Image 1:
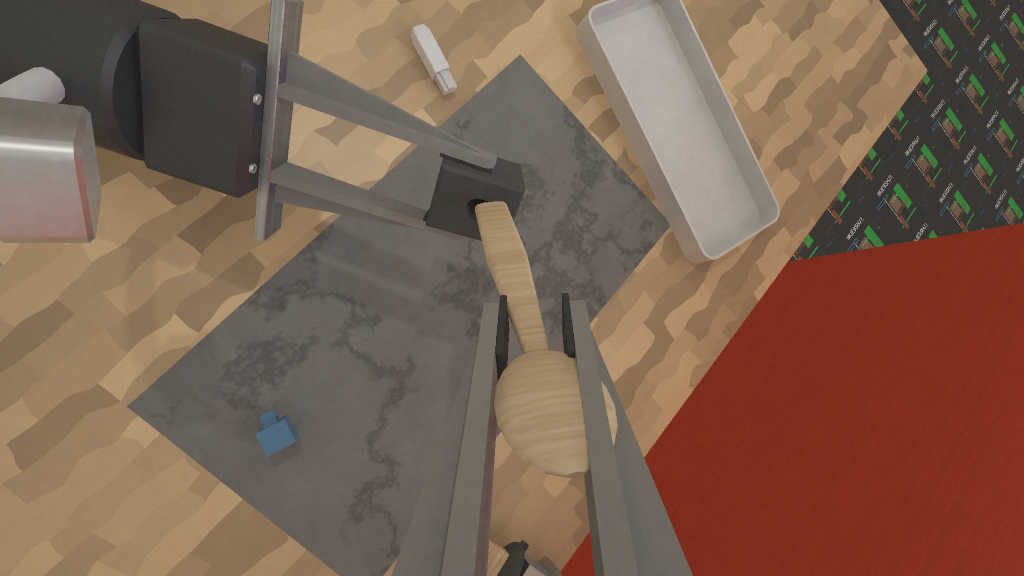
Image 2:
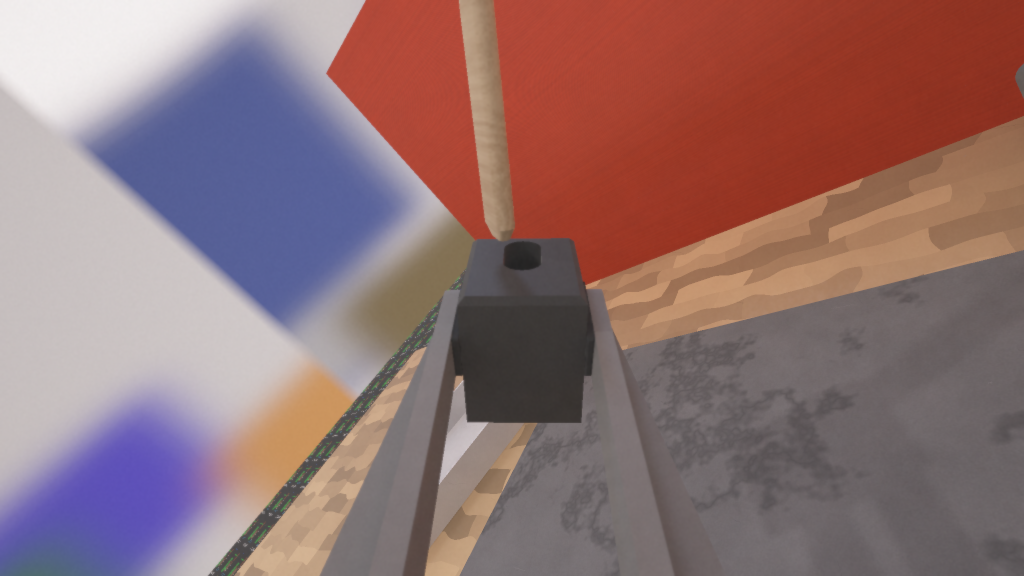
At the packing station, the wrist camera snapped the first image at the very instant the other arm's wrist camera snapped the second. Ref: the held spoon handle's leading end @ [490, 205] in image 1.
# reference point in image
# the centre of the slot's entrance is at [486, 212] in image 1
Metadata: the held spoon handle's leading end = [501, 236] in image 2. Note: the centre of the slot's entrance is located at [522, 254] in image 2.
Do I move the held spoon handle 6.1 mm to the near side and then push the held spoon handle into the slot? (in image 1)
Not yet. That move goes the wrong way. Swing the held spoon handle's rear end 6° left and 3° to the far side, pivoting on its leading end. Roll it 22° clockwise, as seen from its rear end. Move the held spoon handle 6.1 mm to the far side. Then slide it straight in.

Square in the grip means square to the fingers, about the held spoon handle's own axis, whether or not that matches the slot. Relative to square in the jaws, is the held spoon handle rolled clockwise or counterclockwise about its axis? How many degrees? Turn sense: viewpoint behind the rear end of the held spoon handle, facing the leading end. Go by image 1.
0°
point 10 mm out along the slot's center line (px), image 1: [486, 220]
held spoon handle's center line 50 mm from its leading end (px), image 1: [503, 247]
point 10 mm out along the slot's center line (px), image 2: [522, 223]
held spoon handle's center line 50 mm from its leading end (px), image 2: [481, 51]
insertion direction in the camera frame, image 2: [0.02, 0.88, 0.47]
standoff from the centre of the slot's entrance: 6.0 mm
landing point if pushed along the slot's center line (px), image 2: [501, 255]
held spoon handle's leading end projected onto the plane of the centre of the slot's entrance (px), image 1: [490, 200]

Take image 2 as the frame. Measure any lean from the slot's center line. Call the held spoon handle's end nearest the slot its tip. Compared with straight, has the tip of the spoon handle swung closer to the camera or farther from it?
closer

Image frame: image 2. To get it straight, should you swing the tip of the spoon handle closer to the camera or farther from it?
farther
